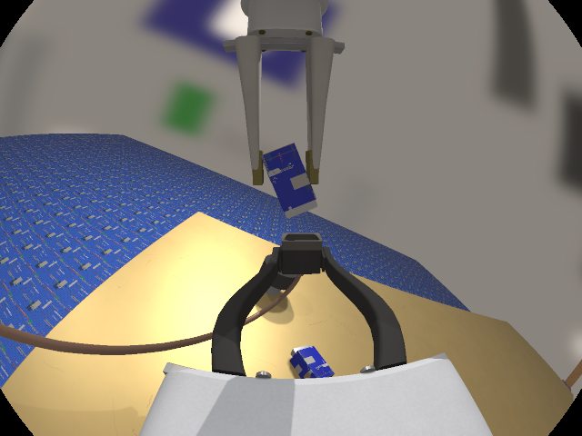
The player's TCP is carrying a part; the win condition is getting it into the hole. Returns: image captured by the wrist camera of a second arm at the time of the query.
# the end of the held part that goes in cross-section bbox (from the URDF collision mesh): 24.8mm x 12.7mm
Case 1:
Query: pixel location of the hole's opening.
(301, 236)

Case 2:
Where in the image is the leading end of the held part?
(301, 211)

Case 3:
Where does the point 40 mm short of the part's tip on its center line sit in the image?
(281, 162)

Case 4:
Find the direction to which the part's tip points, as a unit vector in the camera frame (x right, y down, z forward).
[0.37, 0.91, 0.19]

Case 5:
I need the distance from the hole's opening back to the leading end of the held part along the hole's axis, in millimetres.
20.5 mm

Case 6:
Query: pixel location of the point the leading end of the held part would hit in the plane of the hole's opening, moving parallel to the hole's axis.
(301, 237)

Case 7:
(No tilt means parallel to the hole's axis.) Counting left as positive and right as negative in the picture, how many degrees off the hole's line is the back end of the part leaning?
21.8°

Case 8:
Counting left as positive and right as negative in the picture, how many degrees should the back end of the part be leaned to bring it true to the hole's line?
-21.8°

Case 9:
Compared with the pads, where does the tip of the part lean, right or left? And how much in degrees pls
right, 20.8°

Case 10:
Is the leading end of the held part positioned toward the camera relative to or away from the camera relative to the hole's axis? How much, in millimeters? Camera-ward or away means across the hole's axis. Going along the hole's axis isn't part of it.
Hard to tell from this view: somewhere between 4.0 mm toward and 6.0 mm away. I'd look again from closer, or from another side.
